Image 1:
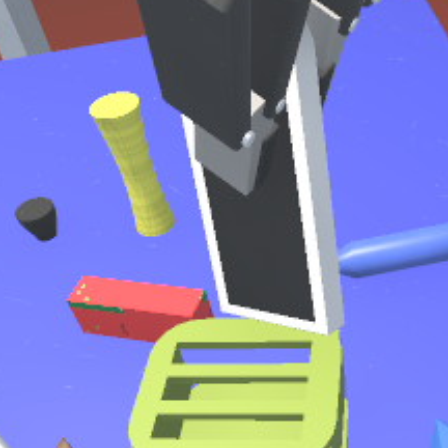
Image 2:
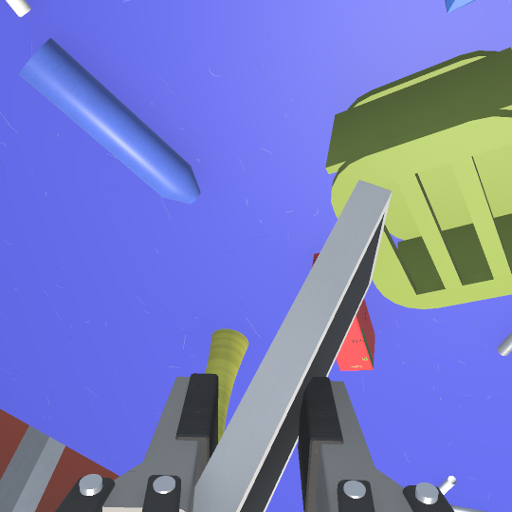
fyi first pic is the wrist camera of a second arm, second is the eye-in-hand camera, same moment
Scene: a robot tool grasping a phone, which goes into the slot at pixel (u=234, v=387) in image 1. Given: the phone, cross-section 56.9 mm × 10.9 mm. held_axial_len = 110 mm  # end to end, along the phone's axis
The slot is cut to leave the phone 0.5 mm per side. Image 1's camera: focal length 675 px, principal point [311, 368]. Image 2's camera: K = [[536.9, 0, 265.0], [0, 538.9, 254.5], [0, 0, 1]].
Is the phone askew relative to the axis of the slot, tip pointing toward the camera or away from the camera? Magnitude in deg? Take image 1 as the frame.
Toward, 21°
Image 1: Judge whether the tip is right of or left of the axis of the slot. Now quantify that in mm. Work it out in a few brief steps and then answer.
Tip at [280, 318], slot at [234, 387]
Gap along the axis ≈ 10.5 mm
Pushed straight in, it lands at [284, 336]
Its miss has a component of 60.9 px right
Scale that way ≈ 2.46 px/mm
Offset = 60.9 / 2.46 = 24.8 mm
Final answer: Right, 24.8 mm
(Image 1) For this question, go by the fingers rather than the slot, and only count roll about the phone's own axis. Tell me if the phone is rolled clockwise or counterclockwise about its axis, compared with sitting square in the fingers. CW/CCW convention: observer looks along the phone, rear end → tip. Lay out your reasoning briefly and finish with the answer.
Across its tip, its midline runs from [231, 308] to [335, 330]
Square in the fingers, that would run from [235, 305] to [331, 333]
So it's rolled about 5° counterclockwise
Final answer: Counterclockwise
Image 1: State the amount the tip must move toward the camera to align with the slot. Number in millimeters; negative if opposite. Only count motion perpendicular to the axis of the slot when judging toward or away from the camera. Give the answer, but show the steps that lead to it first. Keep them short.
Image 1: tip at [280, 318], slot at [234, 387]
Image 2: tip at [366, 235], slot at [457, 230]
Let g be the gap along the axis, d the offset away from image 1's camera, and s the offset to the right in image 1
s ≈ 24.8 mm
In image 1 it looks 21.2 mm out along the axis: 0.65 g + 0.76 d - 0.05 s = 21.2
In image 2 it looks -30.2 mm across the axis (right is positive): -0.87 d - 0.5 s = -30.2
Solving: g = 10.6 mm, d = 20.5 mm
Final answer: 20.5
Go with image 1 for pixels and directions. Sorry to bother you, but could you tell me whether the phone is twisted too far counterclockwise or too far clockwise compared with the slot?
Clockwise
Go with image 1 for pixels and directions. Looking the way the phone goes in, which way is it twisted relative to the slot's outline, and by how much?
Clockwise, 30°
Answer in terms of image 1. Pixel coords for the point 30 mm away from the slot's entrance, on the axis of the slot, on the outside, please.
[218, 336]
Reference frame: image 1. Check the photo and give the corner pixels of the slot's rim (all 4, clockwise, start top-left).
[167, 376], [308, 375], [305, 400], [160, 399]
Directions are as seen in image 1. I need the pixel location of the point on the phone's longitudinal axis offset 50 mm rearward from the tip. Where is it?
[261, 196]
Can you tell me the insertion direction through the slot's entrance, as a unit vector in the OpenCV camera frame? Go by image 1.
[0.11, 0.64, 0.76]
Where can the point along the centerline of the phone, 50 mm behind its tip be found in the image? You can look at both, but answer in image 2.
[307, 356]
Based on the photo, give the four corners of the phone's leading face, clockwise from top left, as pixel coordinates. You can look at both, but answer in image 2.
[361, 180], [390, 190], [370, 279], [348, 270]
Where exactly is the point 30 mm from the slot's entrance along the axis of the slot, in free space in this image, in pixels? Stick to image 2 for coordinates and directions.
[463, 292]
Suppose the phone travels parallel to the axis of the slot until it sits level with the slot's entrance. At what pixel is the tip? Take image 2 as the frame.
[367, 216]
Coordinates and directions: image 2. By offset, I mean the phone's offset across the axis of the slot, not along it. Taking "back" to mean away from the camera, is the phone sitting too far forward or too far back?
too far forward
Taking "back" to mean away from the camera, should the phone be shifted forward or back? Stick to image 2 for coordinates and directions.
back
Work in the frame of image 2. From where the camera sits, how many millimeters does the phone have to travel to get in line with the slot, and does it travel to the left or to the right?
31.3 mm, to the right
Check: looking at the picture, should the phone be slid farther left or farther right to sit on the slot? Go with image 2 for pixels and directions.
Farther right
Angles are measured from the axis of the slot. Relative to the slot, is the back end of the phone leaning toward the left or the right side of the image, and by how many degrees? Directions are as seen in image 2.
Toward the left side, 19 degrees
